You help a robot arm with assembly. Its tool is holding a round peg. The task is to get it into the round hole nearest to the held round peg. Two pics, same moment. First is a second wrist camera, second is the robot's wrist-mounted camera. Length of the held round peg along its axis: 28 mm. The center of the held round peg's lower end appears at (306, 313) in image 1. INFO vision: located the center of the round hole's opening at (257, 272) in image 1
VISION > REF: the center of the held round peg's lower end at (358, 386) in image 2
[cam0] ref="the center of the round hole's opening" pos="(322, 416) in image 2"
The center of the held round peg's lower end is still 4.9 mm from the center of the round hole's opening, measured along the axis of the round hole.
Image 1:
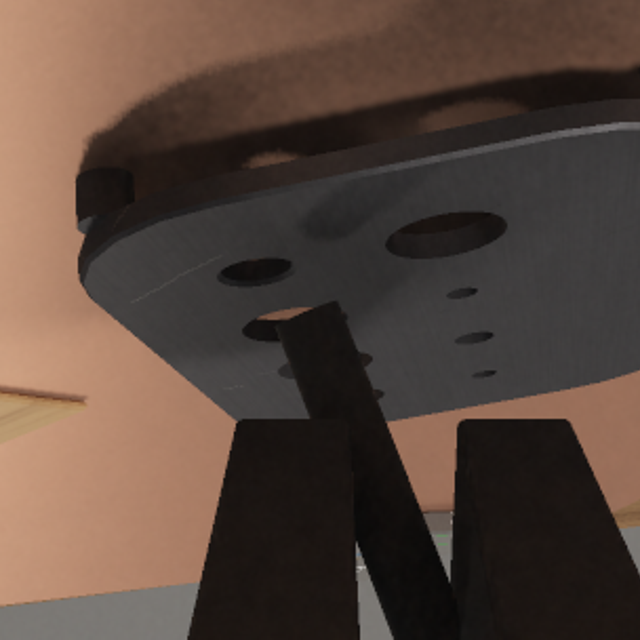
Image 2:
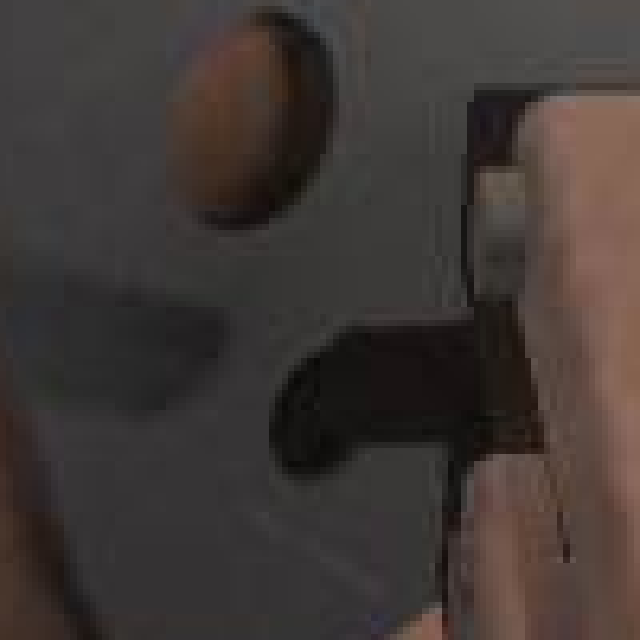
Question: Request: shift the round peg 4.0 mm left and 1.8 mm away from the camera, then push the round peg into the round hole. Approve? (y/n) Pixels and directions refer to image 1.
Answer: No. Tilt the round peg's rear end 14° left and 13° toward the camera, pivoting on its tip. Then make that move, and push it straight in.
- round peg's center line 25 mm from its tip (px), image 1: (419, 604)
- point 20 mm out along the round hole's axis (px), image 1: (283, 504)
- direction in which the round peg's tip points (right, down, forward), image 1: [-0.37, -0.88, 0.30]
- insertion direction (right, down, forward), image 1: [-0.13, -0.84, 0.52]
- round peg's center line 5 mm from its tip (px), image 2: (439, 383)
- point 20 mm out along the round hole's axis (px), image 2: (610, 536)
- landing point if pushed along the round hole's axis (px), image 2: (291, 359)
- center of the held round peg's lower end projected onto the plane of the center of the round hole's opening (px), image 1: (299, 260)
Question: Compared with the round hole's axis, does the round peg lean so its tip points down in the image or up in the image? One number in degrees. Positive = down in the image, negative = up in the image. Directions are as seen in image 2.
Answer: 19
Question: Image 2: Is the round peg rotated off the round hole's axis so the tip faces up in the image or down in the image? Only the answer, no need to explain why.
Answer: down
